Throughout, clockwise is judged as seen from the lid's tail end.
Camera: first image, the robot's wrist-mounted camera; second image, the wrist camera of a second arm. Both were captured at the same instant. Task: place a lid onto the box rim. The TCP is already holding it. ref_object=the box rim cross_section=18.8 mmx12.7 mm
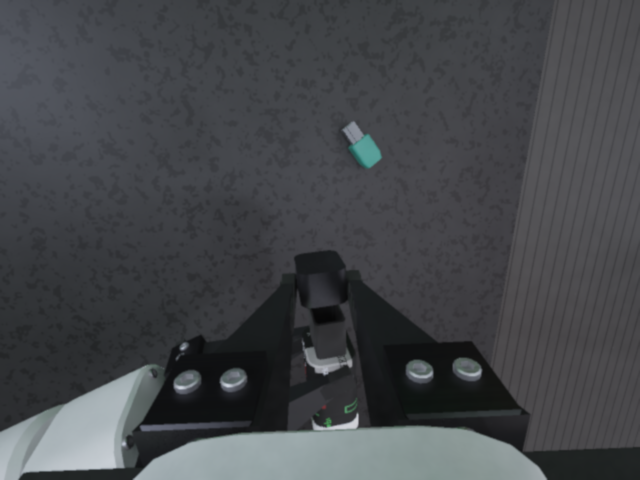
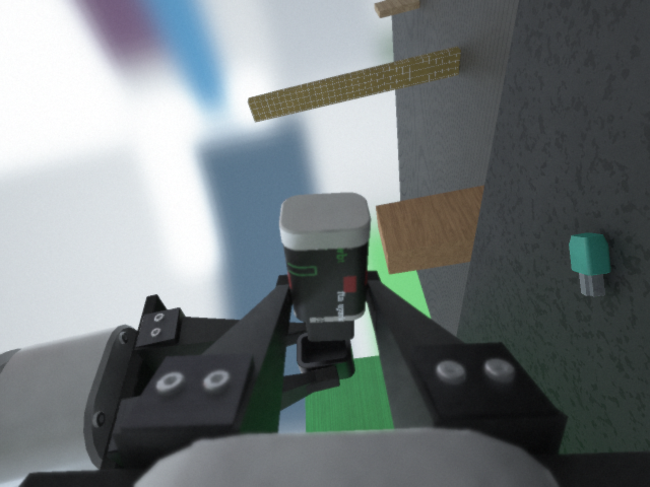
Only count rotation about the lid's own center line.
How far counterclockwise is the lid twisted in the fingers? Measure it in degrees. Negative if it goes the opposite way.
+7.2

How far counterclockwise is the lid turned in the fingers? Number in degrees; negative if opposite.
+7.2
